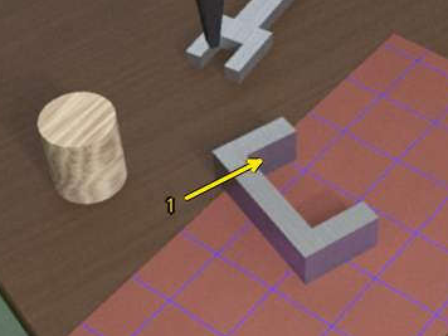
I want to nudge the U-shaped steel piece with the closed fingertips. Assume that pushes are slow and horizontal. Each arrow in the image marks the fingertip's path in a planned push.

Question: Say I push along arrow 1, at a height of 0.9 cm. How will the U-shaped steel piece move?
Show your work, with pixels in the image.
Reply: The push goes from (186, 198) to (259, 161).
In the image, it goes mostly right.
The center of mass is at (283, 202). Projected to the push's height, it's at (283, 209).
The push's line passes above the center of mass.
Pushing right, above the center of mass, turns it clockwise.
Answer: It slides, and turns clockwise by about 25° (seen from above).
